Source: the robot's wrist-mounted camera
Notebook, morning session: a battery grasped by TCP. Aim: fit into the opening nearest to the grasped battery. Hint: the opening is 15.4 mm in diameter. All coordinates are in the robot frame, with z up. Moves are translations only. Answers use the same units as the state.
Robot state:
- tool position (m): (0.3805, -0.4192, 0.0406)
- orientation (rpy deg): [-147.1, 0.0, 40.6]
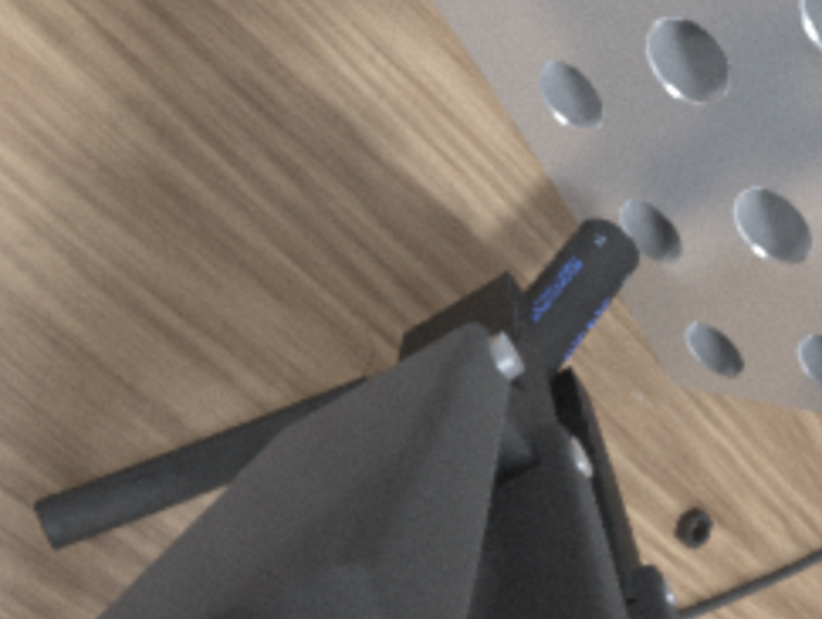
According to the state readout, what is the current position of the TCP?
(0.3805, -0.4192, 0.0406)
